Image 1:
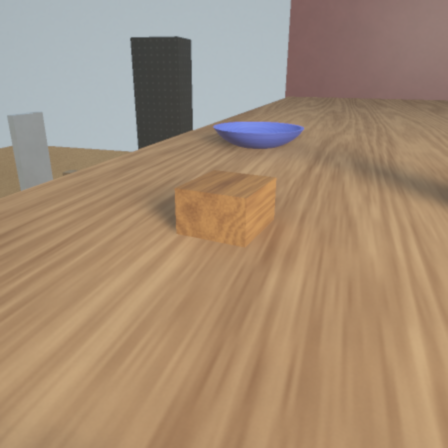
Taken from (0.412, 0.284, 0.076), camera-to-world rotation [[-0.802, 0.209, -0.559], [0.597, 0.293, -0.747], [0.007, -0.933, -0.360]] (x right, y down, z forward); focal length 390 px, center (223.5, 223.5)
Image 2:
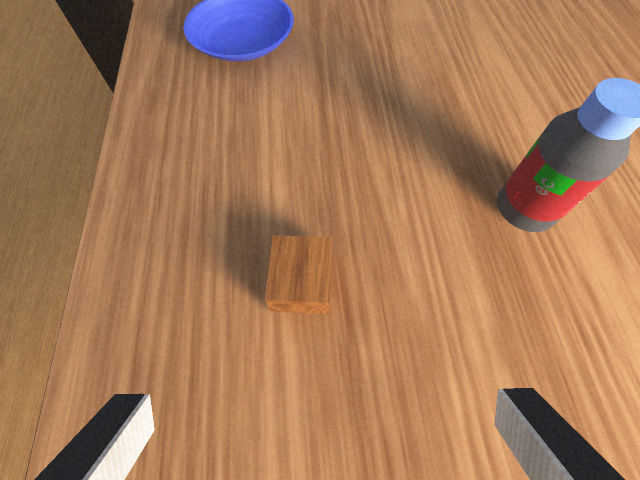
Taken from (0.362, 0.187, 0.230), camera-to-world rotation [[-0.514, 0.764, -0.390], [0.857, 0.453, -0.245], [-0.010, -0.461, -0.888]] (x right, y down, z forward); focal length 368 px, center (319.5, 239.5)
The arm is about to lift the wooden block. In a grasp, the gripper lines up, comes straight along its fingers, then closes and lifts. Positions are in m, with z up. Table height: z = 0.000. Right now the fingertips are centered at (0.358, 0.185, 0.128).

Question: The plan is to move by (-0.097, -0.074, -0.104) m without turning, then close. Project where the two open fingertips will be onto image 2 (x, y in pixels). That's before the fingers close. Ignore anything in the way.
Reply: (236, 215) and (367, 213)

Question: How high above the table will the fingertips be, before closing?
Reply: 0.024 m

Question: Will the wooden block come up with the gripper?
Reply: No.
